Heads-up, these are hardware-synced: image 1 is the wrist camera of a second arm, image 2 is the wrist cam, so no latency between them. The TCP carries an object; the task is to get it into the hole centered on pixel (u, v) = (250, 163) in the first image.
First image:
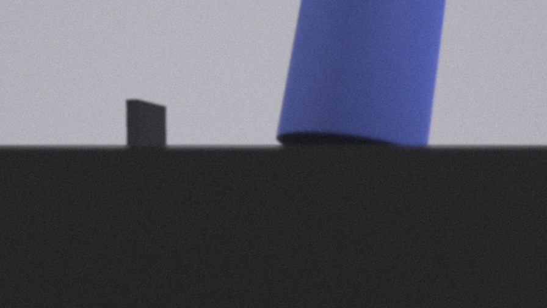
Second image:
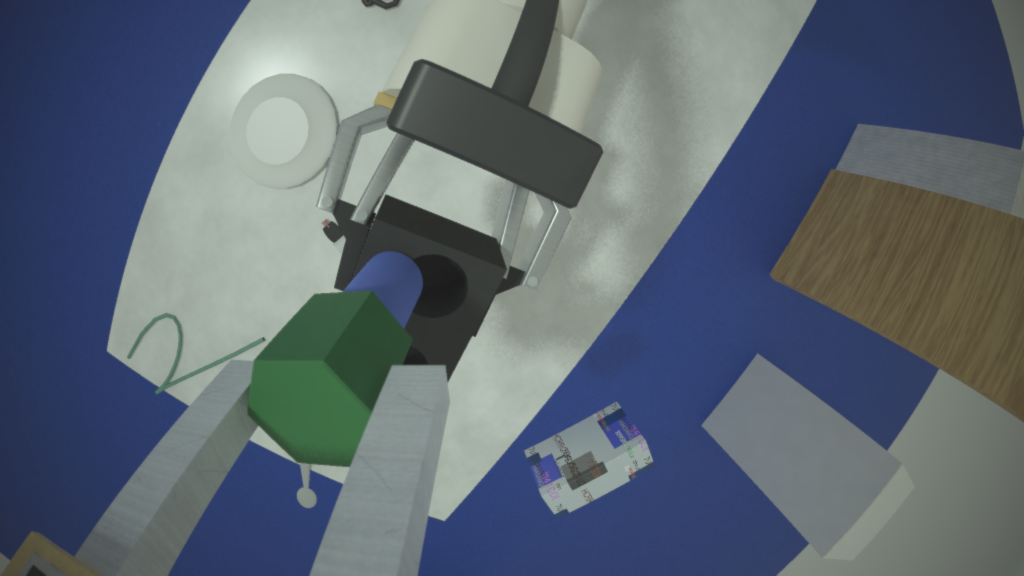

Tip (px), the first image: [346, 150]
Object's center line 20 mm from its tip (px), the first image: [365, 28]
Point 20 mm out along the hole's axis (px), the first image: [251, 32]
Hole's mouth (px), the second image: [432, 287]
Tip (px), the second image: [392, 280]
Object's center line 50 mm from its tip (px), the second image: [343, 357]
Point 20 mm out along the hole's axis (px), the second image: [432, 316]
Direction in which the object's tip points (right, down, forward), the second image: [0.01, -0.40, 0.92]
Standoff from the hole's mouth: 2 mm
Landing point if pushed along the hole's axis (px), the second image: [393, 278]
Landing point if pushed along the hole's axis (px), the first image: [346, 164]
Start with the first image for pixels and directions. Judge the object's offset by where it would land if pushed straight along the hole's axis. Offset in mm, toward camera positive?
-3 mm
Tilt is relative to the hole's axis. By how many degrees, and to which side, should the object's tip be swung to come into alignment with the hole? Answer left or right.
10.2 degrees, right
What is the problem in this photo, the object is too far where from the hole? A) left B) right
B
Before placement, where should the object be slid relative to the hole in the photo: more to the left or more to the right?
It should be slid more to the left.
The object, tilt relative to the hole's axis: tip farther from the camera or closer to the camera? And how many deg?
Closer, 1.3 deg
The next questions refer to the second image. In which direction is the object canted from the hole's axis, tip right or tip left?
Right
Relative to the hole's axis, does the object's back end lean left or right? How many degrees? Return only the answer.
Left, 10.0 deg
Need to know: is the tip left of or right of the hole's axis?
Left
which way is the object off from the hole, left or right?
left
